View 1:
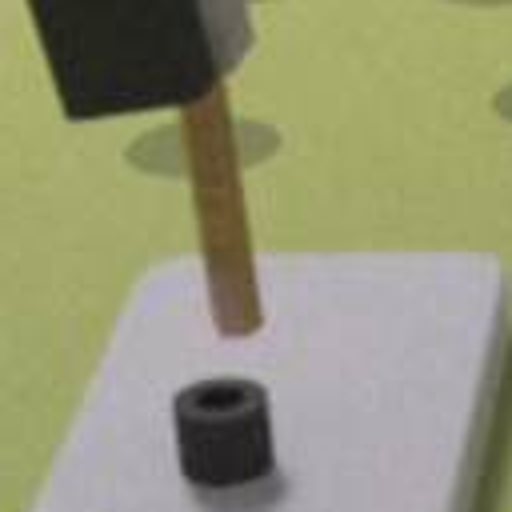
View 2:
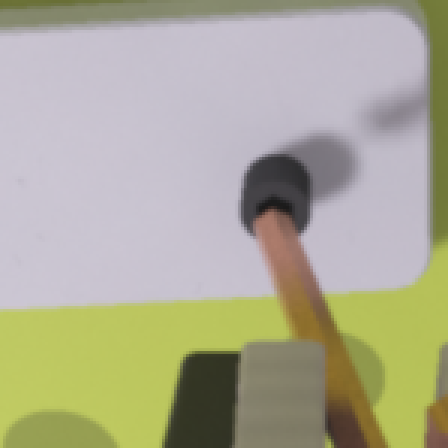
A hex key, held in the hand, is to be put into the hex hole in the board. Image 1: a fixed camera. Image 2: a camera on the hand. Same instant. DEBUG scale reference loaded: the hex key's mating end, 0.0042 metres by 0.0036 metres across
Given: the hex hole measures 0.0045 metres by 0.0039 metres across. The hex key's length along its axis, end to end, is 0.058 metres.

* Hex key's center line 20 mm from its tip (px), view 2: (316, 338)
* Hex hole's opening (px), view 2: (274, 213)
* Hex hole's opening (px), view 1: (219, 398)
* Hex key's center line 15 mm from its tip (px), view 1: (213, 172)
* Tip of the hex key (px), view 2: (271, 226)
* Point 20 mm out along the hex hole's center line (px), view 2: (266, 324)
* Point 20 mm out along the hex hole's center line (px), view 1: (192, 167)
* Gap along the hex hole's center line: 6.5 mm

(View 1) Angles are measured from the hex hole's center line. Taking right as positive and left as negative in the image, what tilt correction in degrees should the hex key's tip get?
-2°
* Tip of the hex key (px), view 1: (238, 325)
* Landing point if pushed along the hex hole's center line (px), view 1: (247, 399)

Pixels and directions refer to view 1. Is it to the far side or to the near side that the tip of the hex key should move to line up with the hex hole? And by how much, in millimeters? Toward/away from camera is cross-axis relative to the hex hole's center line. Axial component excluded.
Far side, 0.7 mm

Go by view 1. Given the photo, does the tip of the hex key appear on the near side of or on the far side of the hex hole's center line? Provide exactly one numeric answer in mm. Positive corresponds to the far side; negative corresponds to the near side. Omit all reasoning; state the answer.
-0.7

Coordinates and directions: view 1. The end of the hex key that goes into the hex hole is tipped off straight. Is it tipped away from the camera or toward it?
away

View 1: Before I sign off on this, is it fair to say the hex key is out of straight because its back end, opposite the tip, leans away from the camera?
No
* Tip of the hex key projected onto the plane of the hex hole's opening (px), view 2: (274, 194)
